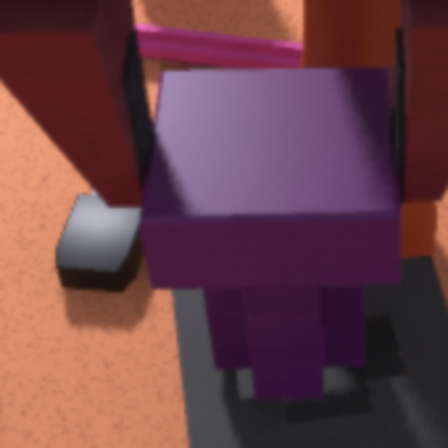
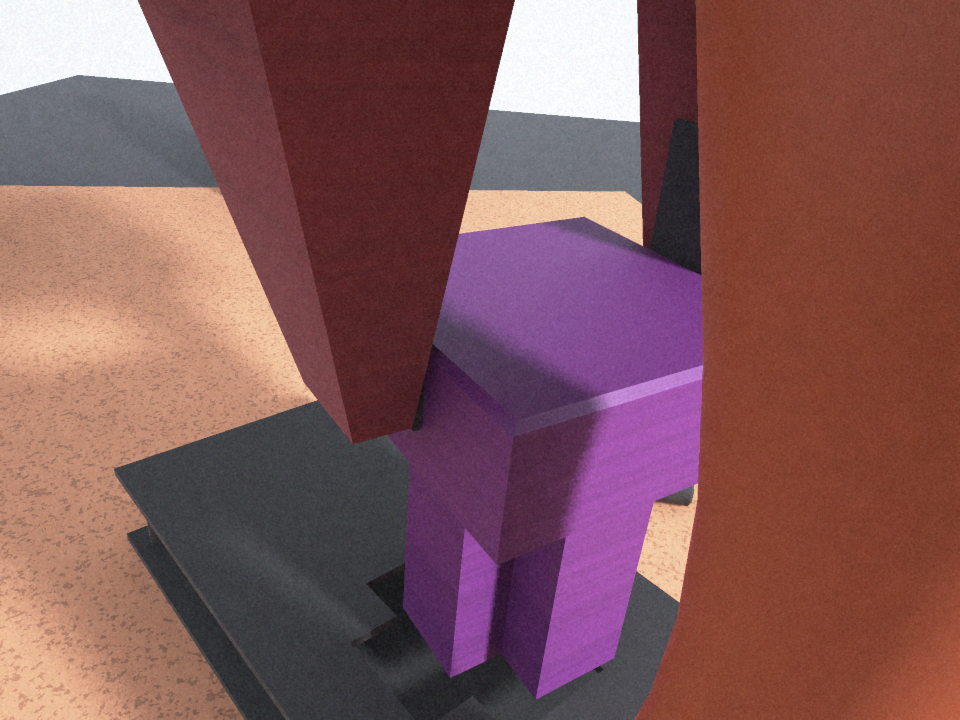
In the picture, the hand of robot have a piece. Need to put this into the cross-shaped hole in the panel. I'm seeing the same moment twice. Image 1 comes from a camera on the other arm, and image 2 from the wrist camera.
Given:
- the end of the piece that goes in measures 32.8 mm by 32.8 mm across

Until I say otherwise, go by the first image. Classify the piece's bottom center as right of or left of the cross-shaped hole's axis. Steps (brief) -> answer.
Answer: Bottom at (291, 347), cross-shaped hole at (317, 355)
Gap along the axis ≈ 1.8 mm
Pushed straight in, it lands at (291, 352)
Its miss has a component of 25.8 px left
Scale that way ≈ 4.46 px/mm
Offset = 25.8 / 4.46 = 5.8 mm
Final answer: Left

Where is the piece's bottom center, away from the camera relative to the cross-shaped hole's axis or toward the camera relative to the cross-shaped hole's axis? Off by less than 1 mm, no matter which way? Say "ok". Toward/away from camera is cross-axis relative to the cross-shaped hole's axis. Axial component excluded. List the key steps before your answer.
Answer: The first image: bottom at (291, 347), cross-shaped hole at (317, 355)
The second image: bottom at (512, 607), cross-shaped hole at (478, 624)
Let g be the gap along the axis, d the offset away from the first image's camera, and s the offset to the right in the first image
s ≈ -5.8 mm
In the first image it looks 2.1 mm out along the axis: 0.67 g + 0.74 d + 0.01 s = 2.1
In the second image it looks 3.2 mm out along the axis: 0.68 g - 0.56 d - 0.48 s = 3.2
Solving: g = 1.7 mm, d = 1.4 mm
Final answer: Away

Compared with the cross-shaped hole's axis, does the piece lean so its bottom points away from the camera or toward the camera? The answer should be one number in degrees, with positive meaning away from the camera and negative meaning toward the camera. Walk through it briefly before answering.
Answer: If it were straight, the piece would be seen about 42° from end-on
It's seen about 44° from end-on
Its top leans 44 - 42 = 2° away from the camera, so its bottom points toward the camera
Final answer: -2

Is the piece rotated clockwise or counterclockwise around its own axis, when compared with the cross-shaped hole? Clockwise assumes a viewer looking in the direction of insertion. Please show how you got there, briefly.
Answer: Across its bottom, its midline runs from (222, 348) to (359, 345)
Matched to the cross-shaped hole, that would run from (222, 356) to (358, 338)
So it's rolled about 9° clockwise
Final answer: Clockwise
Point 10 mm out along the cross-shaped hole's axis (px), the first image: (315, 324)
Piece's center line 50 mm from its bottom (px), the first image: (275, 166)
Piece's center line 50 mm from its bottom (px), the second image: (553, 338)
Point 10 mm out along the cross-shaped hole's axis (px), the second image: (483, 578)
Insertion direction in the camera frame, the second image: [-0.07, 0.88, 0.47]
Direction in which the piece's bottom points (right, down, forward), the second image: [-0.08, 0.87, 0.49]
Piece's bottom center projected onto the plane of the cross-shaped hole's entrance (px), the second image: (511, 614)

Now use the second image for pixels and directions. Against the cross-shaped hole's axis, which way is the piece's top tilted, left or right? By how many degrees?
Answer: Right, 1°
